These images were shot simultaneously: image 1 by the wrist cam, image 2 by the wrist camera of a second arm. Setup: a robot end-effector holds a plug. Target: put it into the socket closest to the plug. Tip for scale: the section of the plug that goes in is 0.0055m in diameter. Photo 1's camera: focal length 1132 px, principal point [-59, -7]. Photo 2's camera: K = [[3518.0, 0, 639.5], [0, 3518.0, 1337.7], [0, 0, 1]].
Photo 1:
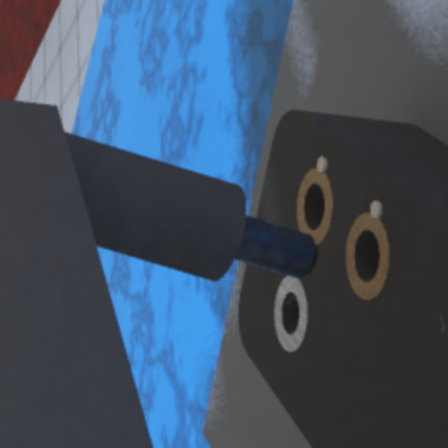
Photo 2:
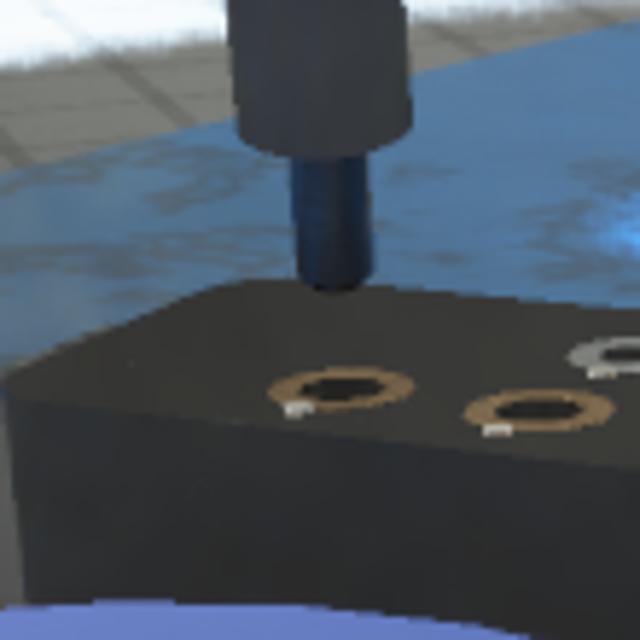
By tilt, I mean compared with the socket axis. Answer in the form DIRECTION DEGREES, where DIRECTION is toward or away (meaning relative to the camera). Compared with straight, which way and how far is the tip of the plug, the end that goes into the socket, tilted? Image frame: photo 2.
away 10
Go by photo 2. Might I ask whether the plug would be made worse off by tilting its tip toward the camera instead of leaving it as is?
No
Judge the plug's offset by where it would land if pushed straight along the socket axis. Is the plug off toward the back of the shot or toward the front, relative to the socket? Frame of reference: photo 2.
Toward the back
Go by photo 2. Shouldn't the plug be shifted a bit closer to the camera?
Yes
